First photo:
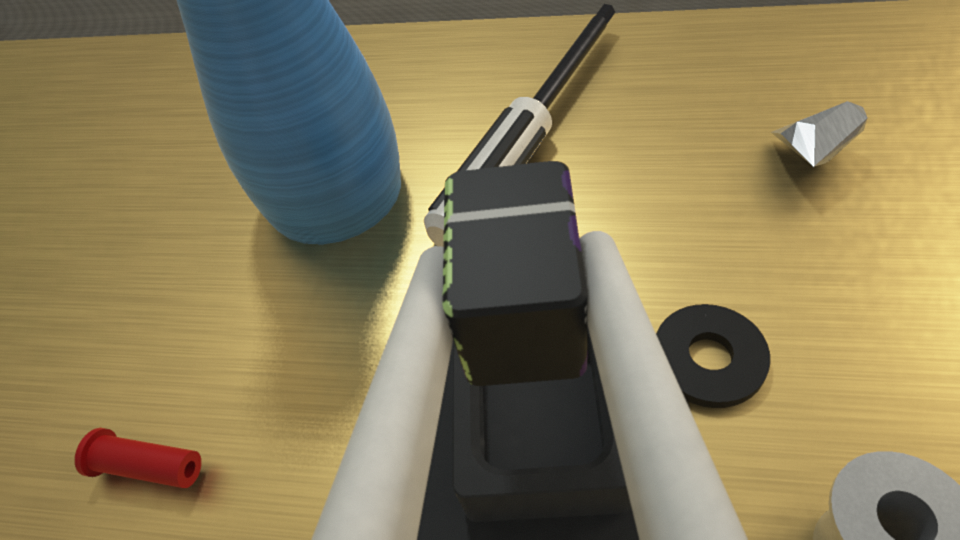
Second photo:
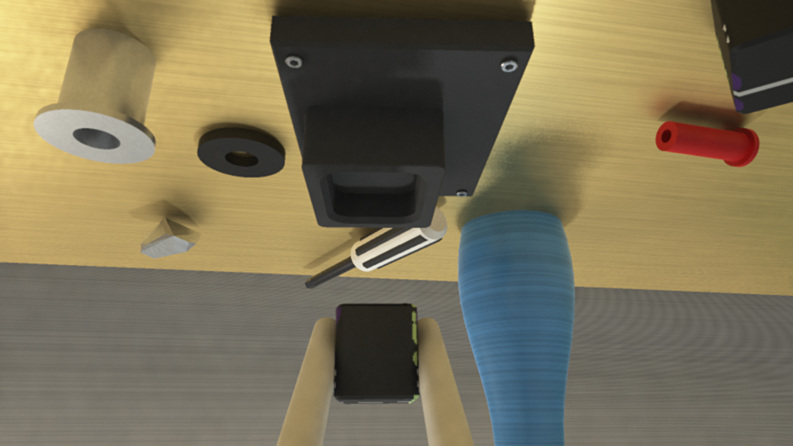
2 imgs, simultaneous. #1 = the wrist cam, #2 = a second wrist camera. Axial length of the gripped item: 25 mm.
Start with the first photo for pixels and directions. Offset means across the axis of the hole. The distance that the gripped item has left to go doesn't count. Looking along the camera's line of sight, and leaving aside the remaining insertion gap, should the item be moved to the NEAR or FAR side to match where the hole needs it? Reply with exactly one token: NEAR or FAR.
FAR
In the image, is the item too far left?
Yes
